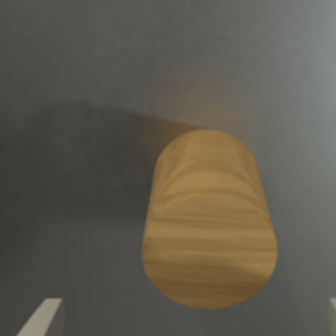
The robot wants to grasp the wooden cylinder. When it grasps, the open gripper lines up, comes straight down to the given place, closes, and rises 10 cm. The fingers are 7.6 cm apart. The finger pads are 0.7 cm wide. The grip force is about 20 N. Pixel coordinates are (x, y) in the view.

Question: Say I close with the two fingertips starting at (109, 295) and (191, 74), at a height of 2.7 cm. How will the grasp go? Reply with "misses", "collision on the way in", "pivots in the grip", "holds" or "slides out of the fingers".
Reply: slides out of the fingers
